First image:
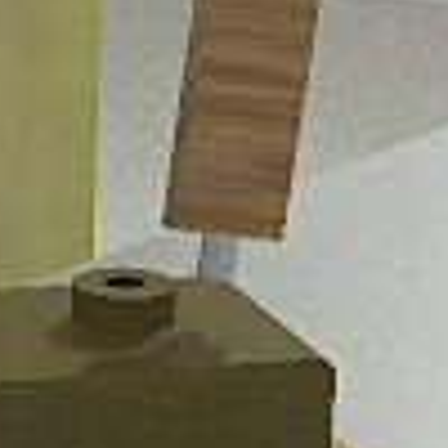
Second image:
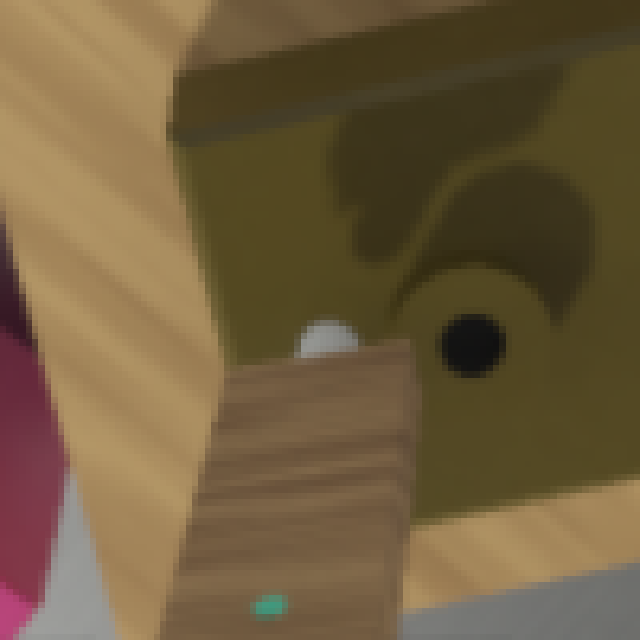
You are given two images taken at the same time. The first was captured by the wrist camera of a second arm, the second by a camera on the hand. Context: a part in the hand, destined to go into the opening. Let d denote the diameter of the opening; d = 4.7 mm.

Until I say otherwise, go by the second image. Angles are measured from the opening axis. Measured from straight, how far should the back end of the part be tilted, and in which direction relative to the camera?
8.0°, toward the camera

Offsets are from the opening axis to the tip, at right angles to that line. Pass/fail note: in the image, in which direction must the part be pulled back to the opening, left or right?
Right

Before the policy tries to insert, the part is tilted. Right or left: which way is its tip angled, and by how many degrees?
Right, 8.7 degrees
